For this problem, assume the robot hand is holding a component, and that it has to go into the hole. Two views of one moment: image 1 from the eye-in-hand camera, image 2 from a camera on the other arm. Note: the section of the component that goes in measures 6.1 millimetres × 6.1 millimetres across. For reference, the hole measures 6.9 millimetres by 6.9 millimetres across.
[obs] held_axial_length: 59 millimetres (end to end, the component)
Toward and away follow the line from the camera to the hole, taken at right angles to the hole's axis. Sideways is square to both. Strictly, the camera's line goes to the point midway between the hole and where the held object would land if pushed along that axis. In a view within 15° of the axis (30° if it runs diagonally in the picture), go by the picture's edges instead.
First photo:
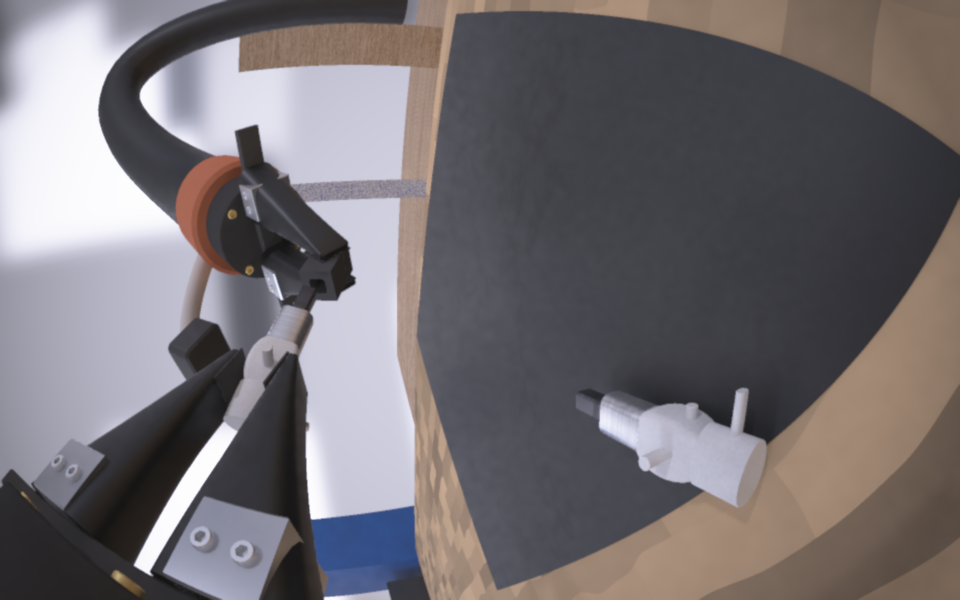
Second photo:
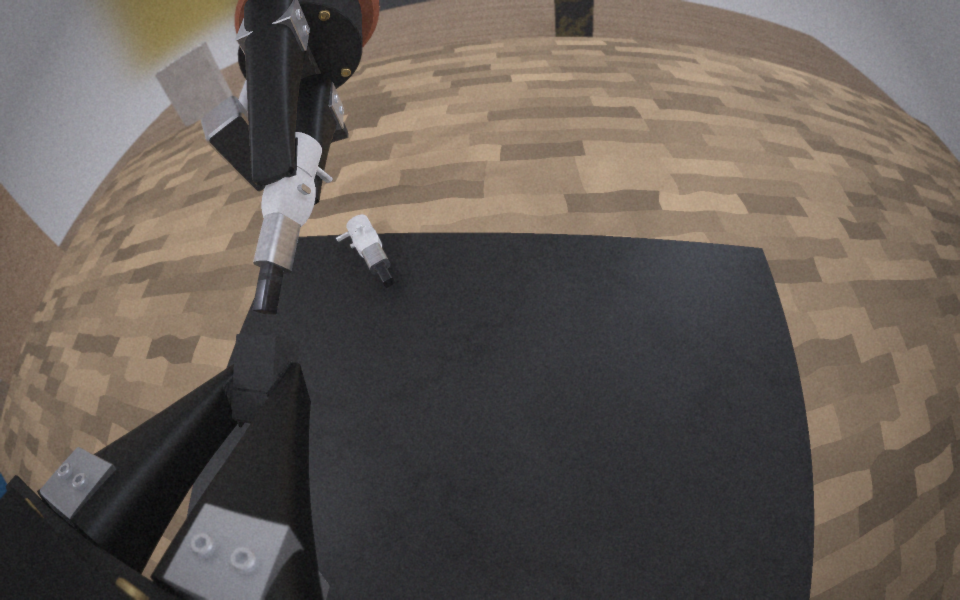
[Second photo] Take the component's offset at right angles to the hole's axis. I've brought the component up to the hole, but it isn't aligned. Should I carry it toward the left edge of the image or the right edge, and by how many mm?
The right edge, 2 mm
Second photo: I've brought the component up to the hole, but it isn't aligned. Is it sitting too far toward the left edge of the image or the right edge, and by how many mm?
The left edge, 2 mm
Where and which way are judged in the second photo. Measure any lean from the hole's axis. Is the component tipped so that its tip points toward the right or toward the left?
Its tip points toward the left.
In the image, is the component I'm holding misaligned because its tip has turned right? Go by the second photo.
No
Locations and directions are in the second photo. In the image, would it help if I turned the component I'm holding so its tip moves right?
Yes
